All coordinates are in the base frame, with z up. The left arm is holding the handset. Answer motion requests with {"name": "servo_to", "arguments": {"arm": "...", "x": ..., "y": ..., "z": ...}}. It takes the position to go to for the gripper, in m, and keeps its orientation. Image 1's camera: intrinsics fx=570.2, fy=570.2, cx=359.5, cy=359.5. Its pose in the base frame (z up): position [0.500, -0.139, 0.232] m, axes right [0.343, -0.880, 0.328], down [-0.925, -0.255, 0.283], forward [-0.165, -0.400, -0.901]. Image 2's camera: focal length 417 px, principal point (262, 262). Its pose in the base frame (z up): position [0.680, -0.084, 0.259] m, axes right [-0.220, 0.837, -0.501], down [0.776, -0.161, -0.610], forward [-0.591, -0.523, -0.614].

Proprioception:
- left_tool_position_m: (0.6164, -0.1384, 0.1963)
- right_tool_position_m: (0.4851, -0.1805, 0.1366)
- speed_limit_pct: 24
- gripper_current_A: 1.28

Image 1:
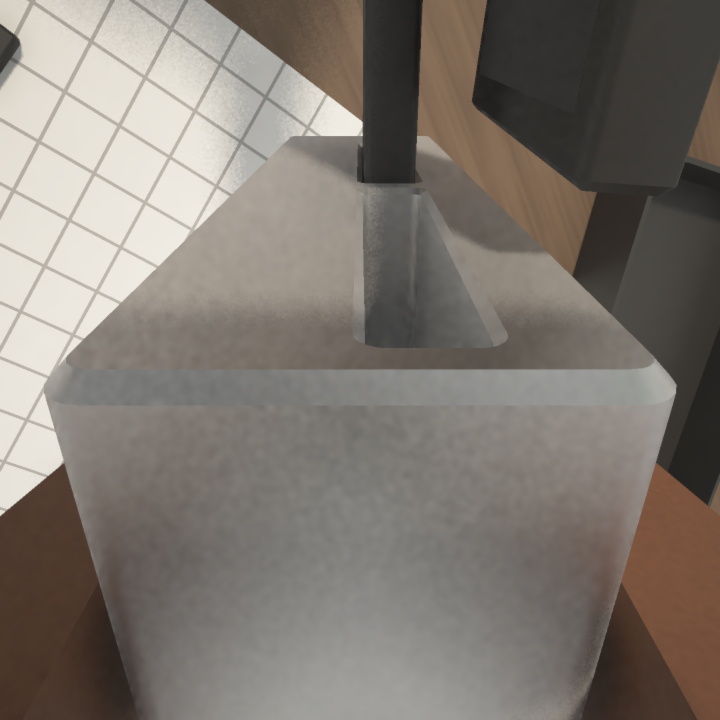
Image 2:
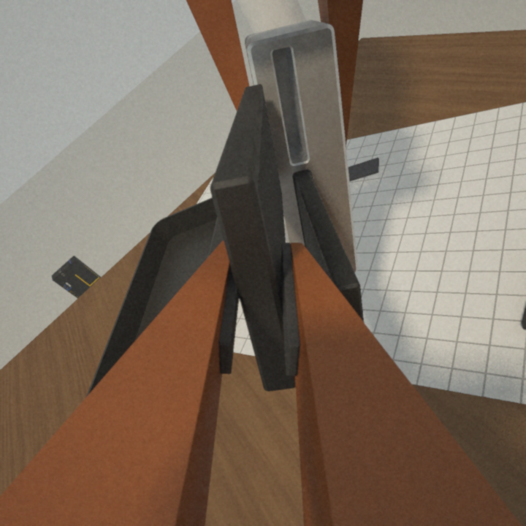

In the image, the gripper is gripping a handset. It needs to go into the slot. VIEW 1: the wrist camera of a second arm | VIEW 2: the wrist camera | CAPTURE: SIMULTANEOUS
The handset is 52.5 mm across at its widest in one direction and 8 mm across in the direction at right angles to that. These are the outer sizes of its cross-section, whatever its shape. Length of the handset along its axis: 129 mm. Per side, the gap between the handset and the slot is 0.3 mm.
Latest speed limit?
24%

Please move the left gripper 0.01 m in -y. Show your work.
Now at (0.6164, -0.1384, 0.1963)
Move by (0.0000, -0.0100, 0.0000)
x: 0.6164 + 0.0000 = 0.6164
y: -0.1384 - 0.0100 = -0.1484
z: 0.1963 + 0.0000 = 0.1963
So: {"name": "servo_to", "arguments": {"arm": "left", "x": 0.6164, "y": -0.1484, "z": 0.1963}}
